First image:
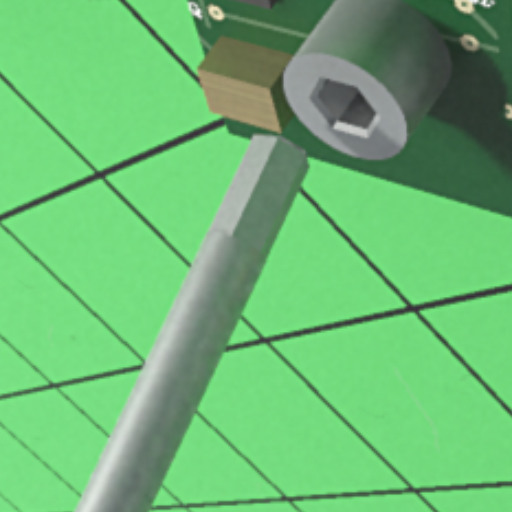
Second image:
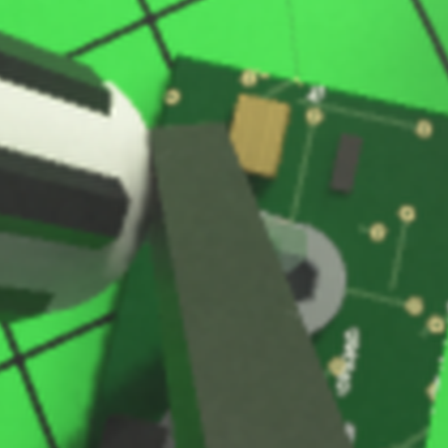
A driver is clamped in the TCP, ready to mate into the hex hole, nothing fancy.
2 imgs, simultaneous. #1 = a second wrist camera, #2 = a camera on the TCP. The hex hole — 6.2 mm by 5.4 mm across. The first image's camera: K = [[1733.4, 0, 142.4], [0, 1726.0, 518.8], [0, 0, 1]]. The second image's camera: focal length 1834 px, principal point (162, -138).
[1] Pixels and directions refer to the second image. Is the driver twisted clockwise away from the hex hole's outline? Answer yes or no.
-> No
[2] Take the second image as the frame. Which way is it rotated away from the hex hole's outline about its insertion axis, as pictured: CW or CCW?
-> CCW
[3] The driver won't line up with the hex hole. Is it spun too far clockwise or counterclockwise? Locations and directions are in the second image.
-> It's spun 17° too far counterclockwise.
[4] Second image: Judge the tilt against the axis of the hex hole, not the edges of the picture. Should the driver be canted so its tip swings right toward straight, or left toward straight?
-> Left
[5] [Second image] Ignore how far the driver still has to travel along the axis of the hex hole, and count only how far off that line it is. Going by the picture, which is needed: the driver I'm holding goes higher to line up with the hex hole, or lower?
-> lower
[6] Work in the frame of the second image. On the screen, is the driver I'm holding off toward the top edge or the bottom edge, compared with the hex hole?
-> top
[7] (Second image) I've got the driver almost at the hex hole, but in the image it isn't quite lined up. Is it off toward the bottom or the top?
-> top
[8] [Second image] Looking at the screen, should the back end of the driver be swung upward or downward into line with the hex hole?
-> downward
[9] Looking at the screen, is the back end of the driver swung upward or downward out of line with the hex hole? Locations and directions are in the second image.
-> upward
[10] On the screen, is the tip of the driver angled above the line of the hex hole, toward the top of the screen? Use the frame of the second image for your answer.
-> No
